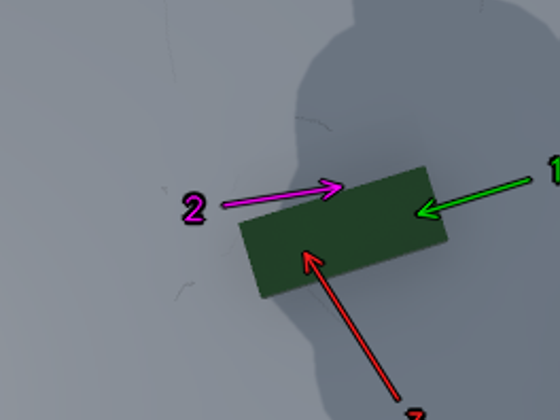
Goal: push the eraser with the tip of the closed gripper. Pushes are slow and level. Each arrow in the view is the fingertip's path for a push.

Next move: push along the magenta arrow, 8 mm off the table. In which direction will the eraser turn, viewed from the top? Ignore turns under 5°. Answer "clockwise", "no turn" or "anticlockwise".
no turn
